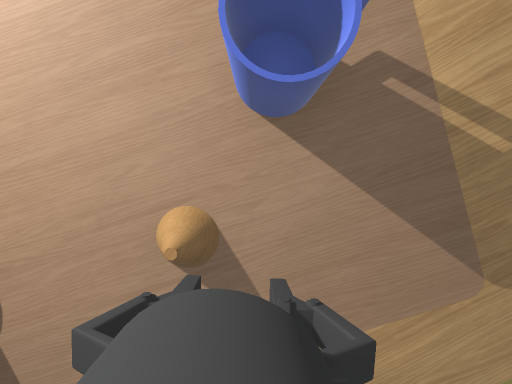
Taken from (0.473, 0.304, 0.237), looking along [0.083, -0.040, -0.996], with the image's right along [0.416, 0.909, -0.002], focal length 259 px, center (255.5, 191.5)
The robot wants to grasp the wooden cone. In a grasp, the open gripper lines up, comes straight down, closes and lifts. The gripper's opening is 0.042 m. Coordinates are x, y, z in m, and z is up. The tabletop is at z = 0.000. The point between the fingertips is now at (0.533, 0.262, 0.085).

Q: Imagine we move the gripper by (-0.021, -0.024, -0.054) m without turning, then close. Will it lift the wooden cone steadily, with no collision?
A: No

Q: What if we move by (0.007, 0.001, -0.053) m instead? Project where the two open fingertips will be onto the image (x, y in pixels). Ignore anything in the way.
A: (219, 263) and (271, 265)

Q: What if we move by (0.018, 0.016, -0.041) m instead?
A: (240, 273) and (295, 276)

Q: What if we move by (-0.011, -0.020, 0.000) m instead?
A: (164, 284) and (232, 287)

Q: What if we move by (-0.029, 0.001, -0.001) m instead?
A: (182, 242) and (251, 245)

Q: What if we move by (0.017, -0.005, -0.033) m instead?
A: (215, 288) and (271, 290)

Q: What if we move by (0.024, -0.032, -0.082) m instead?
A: (199, 282) and (244, 284)
